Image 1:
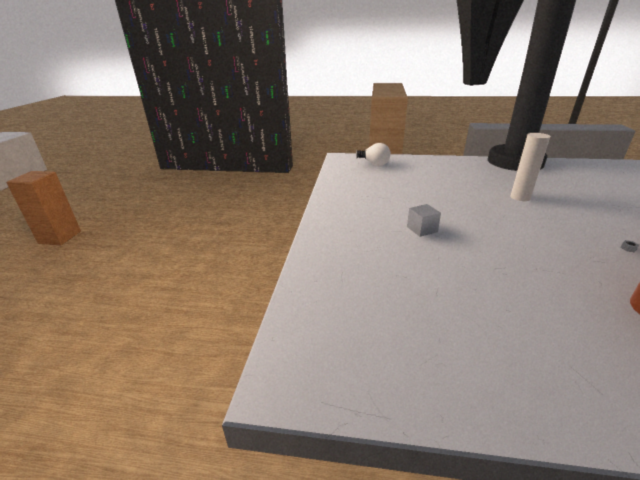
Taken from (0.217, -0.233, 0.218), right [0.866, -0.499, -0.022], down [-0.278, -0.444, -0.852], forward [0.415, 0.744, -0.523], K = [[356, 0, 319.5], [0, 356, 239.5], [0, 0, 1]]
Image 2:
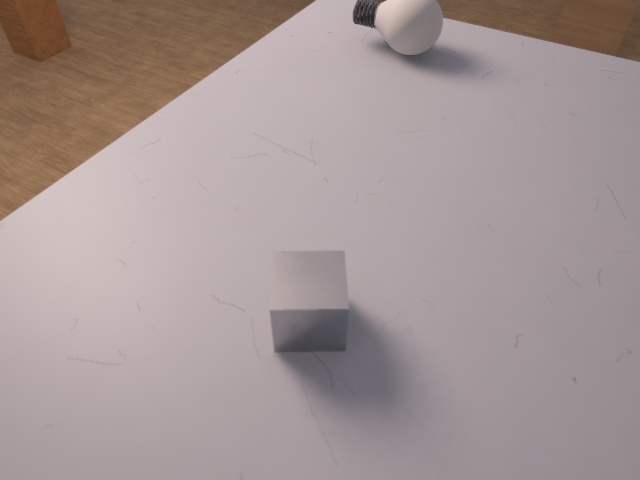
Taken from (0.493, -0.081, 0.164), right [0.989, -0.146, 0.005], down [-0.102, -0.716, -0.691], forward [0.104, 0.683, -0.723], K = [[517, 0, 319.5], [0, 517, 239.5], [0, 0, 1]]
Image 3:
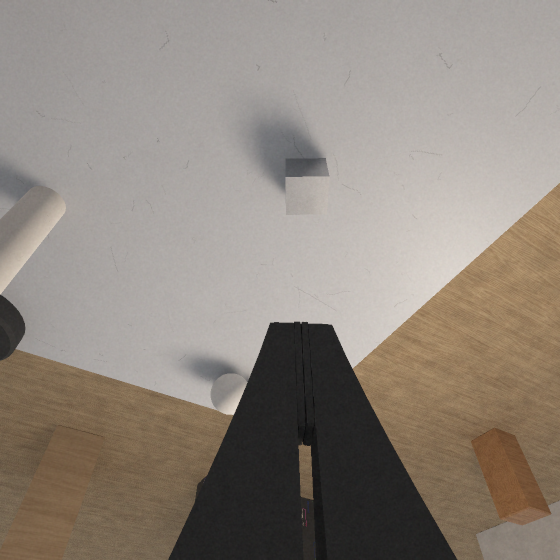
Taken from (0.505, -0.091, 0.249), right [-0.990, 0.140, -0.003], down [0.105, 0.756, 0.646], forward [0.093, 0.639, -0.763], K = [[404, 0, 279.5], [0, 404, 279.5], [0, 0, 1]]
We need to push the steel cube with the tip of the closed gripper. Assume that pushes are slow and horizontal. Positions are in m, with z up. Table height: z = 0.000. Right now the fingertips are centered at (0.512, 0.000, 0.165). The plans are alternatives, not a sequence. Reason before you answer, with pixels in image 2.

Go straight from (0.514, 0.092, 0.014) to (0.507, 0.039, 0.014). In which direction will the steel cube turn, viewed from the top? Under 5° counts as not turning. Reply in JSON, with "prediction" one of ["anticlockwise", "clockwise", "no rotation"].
Center of mass: (309, 301)
Path: (308, 188) to (309, 282)
The line of the push goes through the center of mass.
That leaves almost no lever to turn it.
Answer: {"prediction": "no rotation"}

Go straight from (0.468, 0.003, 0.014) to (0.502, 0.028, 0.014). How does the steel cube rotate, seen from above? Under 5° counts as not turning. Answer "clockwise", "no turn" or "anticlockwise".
Center of mass: (309, 301)
Path: (202, 384) to (298, 307)
The line of the push goes through the center of mass.
That leaves almost no lever to turn it.
Answer: no turn

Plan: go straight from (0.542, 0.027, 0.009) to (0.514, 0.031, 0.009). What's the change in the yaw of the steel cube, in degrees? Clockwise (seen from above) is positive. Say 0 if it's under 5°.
Center of mass: (309, 301)
Path: (407, 306) to (330, 307)
The line of the push goes through the center of mass.
That leaves almost no lever to turn it.
Answer: 0

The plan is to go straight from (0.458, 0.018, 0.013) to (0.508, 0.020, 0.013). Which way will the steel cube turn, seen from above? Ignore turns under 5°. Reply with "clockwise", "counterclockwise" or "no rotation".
Center of mass: (309, 301)
Path: (171, 349) to (318, 327)
Looking along the push, its line passes 0.012 m right of the center of mass.
Pushing on the right turns it counterclockwise.
Answer: counterclockwise
